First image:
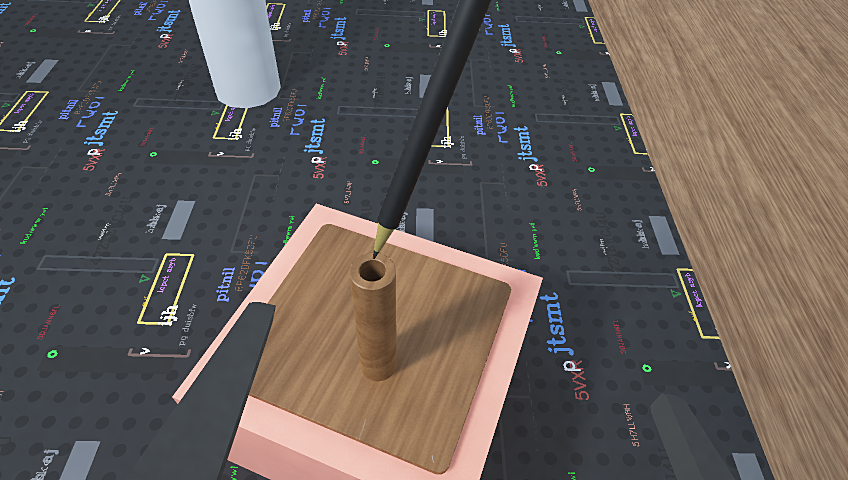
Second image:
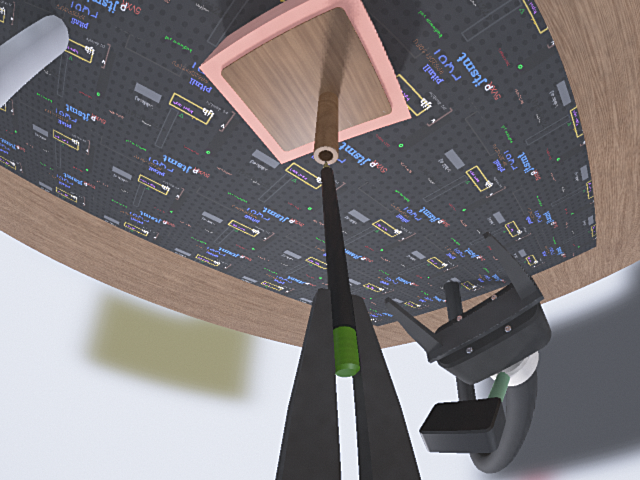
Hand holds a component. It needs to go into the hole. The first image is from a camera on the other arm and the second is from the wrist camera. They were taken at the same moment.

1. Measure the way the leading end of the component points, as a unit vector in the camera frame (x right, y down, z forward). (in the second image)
[0.00, -0.59, 0.81]
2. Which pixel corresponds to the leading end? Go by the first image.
(373, 258)
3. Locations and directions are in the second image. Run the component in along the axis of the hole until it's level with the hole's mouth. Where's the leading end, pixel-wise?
(326, 155)
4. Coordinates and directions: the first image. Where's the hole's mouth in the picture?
(372, 270)
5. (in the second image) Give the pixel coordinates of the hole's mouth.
(325, 155)
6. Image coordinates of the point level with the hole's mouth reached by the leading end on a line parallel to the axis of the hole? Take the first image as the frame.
(374, 269)
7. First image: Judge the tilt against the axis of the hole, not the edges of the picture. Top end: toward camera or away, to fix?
toward
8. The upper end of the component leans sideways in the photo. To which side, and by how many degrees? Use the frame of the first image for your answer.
Right, 18°
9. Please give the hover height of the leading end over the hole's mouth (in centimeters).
0.61 cm
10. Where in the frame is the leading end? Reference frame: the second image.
(325, 161)
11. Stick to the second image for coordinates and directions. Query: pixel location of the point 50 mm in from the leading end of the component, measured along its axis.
(330, 201)
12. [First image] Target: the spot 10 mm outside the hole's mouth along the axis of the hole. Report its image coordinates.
(371, 252)
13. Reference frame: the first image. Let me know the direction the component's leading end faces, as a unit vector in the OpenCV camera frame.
[-0.34, 0.72, 0.61]
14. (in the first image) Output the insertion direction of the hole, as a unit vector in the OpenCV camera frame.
[-0.04, 0.64, 0.77]
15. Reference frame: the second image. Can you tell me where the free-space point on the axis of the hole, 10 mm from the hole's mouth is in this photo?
(325, 166)
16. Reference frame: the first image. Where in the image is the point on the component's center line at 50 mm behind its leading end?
(421, 136)
